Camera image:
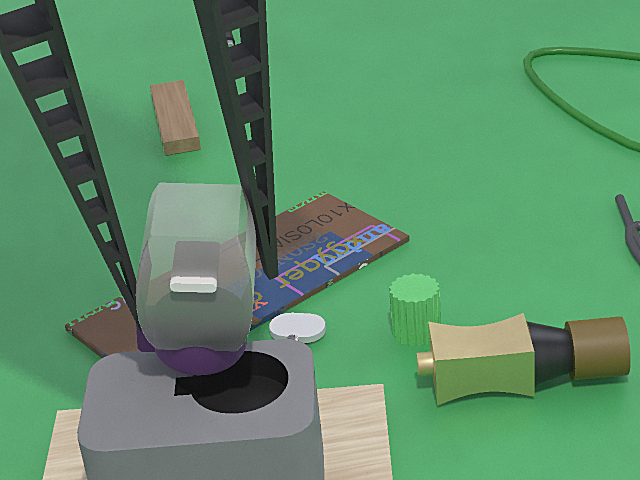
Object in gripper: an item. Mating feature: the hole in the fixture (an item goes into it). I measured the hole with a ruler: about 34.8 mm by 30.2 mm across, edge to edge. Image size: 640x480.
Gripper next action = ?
Swing the item's top 6 degrees to the left and 5 degrees away from the viewer, pivoting on its bottom. Shift the item 10 mm to the right and 15 mm toward the viewer. Then guide it straight in.
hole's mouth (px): (239, 381)
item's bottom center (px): (200, 345)
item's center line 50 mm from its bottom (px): (197, 215)
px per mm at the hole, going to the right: 3.3
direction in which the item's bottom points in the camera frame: [-0.03, 0.80, 0.60]
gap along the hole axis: 5 mm
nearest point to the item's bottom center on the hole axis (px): (237, 368)
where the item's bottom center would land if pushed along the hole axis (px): (202, 357)
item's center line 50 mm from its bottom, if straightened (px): (177, 208)
